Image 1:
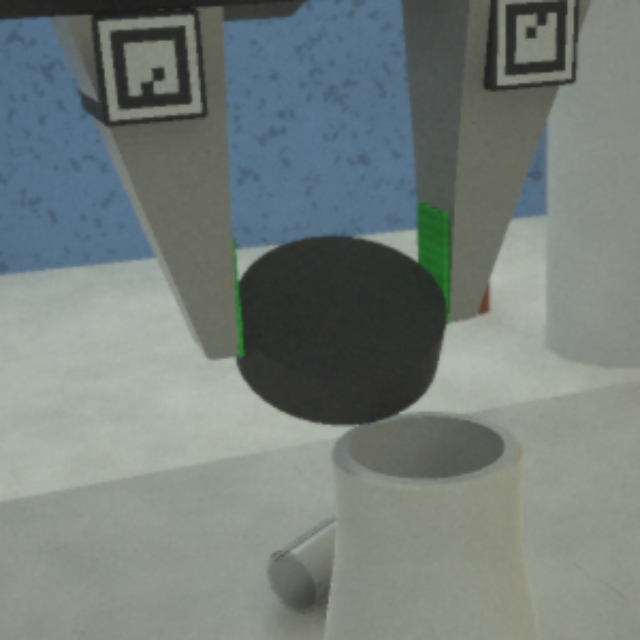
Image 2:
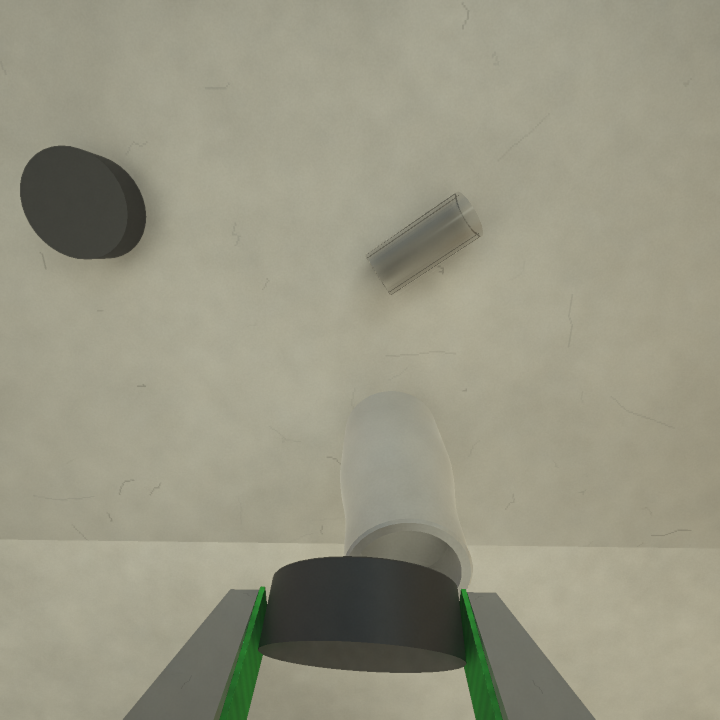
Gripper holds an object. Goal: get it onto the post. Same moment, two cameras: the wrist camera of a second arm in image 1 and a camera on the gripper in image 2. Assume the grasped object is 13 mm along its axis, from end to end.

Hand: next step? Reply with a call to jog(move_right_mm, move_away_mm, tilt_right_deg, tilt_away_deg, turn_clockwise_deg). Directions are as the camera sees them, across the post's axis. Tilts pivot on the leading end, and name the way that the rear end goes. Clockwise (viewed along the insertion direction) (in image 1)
jog(17.1, -10.2, -8, 27, 0)
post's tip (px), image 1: (425, 445)
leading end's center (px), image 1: (336, 349)
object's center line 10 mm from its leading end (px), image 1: (339, 313)
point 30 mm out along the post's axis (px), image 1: (421, 299)
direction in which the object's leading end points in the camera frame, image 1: [-0.04, 0.68, 0.73]
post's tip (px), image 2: (407, 575)
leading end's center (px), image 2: (364, 586)
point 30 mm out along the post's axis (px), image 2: (422, 700)
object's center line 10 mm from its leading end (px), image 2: (362, 642)
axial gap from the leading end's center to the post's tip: 17.5 mm
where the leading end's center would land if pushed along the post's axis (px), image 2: (365, 529)
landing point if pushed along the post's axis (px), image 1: (340, 429)
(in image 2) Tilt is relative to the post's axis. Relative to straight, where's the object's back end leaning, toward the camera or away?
It's leaning away from the camera.
